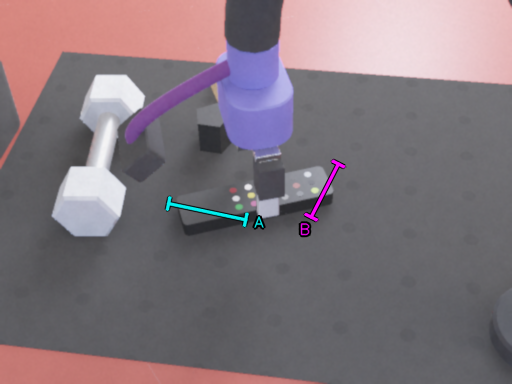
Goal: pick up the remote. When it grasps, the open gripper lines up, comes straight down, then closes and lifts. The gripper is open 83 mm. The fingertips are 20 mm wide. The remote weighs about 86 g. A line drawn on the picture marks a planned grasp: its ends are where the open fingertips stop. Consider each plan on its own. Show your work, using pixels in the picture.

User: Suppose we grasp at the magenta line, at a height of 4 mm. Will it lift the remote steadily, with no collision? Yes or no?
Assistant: Open fingertips: [311, 217] and [338, 163]
Way in: clear.
The fingers overlap it by 13 mm from their tips.
They meet a corner or a slope.
That's too steep for friction to hold.
Answer: No

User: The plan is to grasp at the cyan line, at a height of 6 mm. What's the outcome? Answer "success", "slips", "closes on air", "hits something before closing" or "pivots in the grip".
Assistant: Open fingertips: [168, 203] and [245, 219]
Way in: a finger hits the remote at [249, 206].
Answer: hits something before closing
